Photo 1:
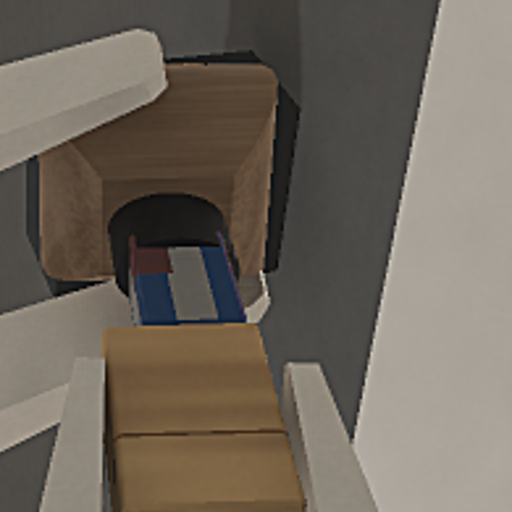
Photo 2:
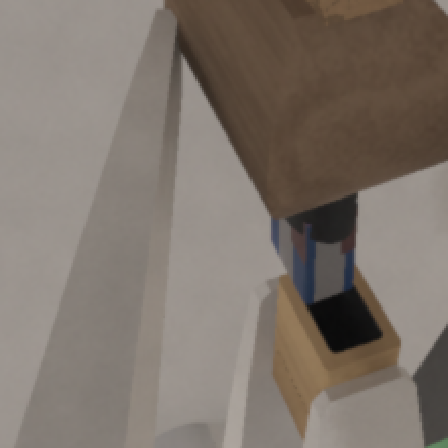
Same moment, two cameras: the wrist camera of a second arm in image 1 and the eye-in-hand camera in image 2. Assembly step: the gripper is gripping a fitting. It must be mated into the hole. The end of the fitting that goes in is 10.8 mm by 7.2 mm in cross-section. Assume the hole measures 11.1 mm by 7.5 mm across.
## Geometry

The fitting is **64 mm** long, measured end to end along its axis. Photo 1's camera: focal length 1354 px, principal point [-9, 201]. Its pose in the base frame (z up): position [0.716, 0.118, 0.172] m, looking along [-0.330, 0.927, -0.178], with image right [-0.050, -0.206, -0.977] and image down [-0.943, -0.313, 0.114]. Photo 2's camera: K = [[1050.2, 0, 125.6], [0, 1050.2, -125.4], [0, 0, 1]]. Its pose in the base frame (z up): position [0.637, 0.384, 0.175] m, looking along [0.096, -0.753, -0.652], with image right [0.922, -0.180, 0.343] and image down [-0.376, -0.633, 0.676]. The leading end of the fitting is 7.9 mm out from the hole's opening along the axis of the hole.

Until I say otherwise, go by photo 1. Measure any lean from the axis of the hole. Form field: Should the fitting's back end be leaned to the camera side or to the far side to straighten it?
The back end should be leaned 2.9° to the camera side.
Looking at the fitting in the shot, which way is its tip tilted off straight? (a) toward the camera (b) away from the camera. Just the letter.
a
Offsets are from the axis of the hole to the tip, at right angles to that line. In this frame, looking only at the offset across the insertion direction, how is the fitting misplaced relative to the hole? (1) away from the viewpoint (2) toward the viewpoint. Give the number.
1
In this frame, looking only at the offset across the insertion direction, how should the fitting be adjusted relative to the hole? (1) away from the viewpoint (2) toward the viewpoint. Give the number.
2
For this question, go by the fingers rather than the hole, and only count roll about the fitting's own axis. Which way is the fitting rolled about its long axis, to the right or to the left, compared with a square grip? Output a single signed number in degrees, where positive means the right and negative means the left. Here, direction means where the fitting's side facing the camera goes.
24.5
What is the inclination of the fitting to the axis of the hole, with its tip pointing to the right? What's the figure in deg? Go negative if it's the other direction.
0.8
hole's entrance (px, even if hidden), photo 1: [178, 371]
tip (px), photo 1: [194, 346]
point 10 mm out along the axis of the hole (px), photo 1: [166, 310]
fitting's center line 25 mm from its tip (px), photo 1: [166, 226]
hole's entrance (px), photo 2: [338, 309]
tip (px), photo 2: [311, 264]
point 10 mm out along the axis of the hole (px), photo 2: [344, 264]
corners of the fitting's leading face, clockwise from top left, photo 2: [271, 242], [316, 226], [352, 288], [305, 305]
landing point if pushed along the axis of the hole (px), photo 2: [307, 300]
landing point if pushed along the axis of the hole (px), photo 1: [204, 396]
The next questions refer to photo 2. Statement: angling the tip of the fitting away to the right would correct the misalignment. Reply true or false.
false
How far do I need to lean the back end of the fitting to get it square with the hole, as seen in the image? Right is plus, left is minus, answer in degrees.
2.4°
